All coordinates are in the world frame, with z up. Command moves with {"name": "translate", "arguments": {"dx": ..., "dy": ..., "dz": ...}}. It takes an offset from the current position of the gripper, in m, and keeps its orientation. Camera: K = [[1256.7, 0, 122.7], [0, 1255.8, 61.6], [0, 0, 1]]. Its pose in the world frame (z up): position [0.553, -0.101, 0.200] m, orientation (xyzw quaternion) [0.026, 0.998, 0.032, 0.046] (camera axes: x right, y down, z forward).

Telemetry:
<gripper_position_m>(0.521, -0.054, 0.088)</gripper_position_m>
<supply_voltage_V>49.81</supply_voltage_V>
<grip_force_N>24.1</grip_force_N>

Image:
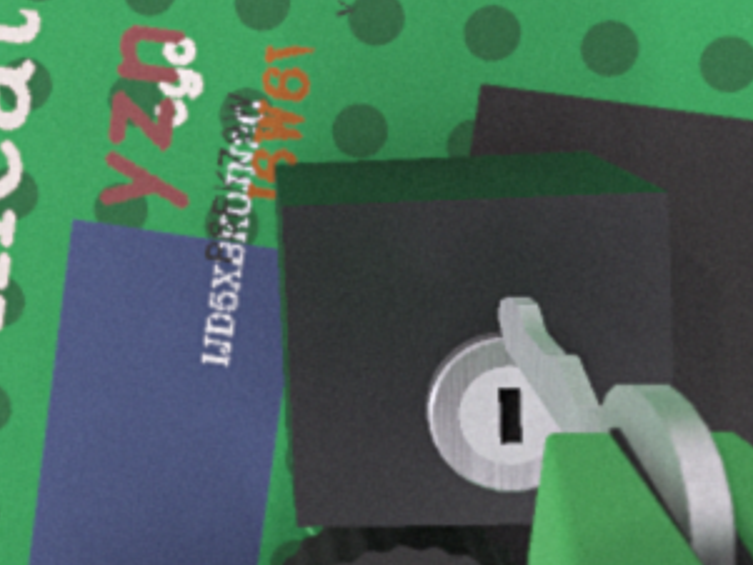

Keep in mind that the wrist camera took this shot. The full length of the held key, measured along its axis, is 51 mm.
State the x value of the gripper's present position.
0.521 m

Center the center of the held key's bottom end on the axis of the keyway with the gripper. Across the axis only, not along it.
{"name": "translate", "arguments": {"dx": -0.003, "dy": 0.018, "dz": 0.000}}
